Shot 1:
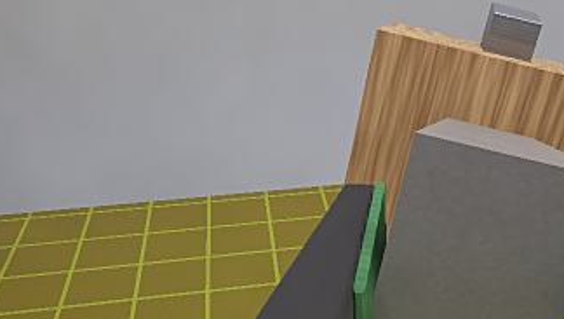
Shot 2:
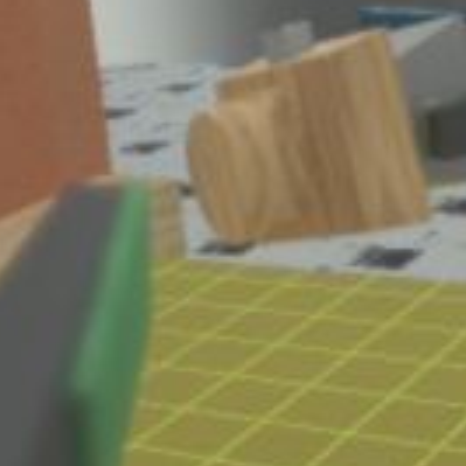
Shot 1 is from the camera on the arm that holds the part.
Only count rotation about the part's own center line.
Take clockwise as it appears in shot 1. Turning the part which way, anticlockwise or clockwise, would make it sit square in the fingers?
Anticlockwise
